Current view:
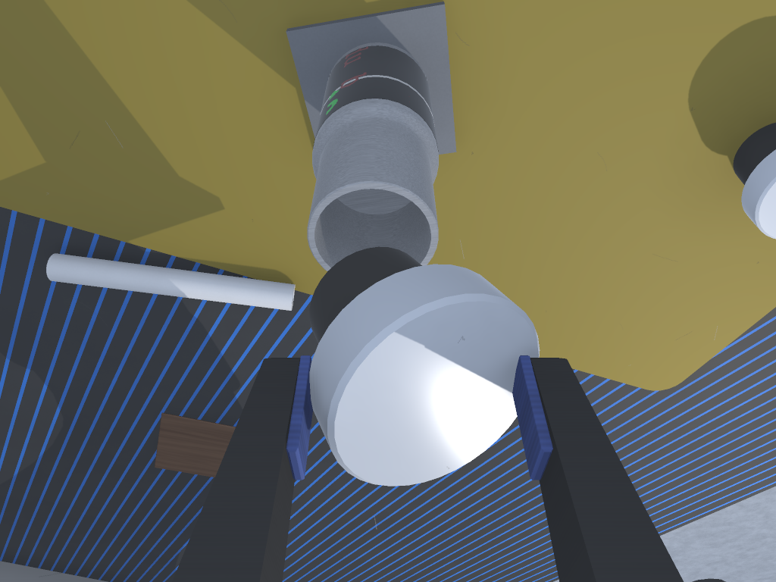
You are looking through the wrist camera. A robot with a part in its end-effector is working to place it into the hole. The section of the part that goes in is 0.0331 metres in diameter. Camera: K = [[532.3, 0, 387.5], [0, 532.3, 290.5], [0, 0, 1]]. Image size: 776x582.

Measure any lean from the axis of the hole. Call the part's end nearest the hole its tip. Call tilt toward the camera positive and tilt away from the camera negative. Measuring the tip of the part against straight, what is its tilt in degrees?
-12°
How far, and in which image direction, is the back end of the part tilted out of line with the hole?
23° to the right
